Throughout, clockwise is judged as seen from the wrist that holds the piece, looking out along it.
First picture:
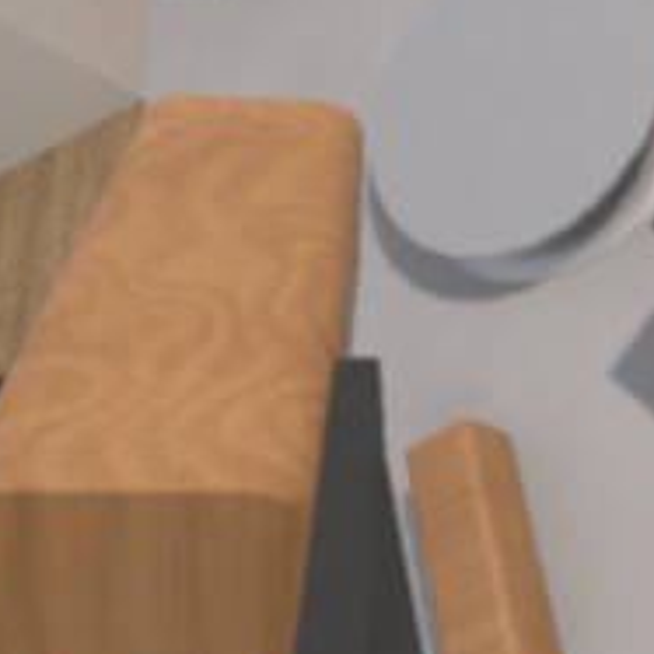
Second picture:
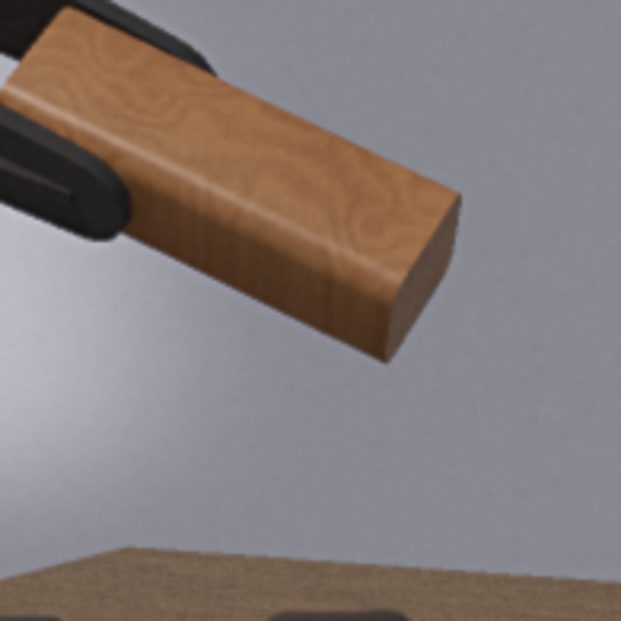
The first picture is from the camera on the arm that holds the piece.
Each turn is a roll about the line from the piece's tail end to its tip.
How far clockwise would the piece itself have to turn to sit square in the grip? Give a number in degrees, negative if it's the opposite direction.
-4.6

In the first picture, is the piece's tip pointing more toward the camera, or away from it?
away

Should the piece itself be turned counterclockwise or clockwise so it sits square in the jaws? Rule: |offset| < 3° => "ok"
counterclockwise
